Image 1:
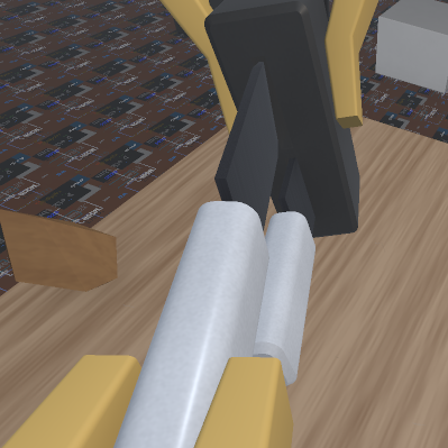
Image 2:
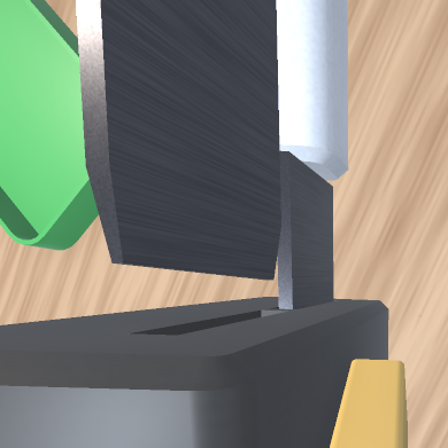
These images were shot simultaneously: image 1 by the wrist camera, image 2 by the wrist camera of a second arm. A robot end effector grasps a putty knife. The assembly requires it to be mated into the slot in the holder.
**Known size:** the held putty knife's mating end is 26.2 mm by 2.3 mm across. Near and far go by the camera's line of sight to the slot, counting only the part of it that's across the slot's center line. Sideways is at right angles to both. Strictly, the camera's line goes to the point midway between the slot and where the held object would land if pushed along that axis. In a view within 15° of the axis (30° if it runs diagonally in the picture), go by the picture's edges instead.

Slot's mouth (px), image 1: [273, 106]
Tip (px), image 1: [269, 104]
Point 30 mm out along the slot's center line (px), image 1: [256, 148]
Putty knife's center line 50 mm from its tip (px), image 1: [245, 198]
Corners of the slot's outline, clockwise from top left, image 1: [250, 58], [264, 55], [293, 148], [281, 150]
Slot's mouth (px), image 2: [230, 319]
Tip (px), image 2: [211, 273]
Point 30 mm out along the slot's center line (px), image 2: [218, 58]
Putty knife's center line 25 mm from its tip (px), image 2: [203, 47]
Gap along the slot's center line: 5.6 mm
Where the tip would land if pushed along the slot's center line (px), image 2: [214, 321]
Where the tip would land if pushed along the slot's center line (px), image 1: [272, 97]
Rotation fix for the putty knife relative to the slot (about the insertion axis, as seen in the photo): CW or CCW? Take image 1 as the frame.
CCW
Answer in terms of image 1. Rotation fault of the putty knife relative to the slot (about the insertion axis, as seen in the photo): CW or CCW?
CW
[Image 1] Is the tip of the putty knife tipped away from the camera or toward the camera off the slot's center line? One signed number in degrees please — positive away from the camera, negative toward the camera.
-2
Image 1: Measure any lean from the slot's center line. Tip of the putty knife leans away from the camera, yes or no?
No
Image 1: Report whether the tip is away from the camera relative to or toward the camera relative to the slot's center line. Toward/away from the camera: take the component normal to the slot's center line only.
Toward
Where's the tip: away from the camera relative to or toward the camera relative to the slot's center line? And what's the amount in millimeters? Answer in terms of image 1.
Toward, 2.4 mm
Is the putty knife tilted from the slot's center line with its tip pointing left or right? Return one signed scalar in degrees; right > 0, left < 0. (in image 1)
-4
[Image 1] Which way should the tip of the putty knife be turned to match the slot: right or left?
Right
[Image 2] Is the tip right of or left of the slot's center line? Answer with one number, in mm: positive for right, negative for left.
-1.7
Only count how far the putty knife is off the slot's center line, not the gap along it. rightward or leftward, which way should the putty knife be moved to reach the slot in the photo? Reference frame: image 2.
rightward
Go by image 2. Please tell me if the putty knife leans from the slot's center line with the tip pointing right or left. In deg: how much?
Left, 1 degree
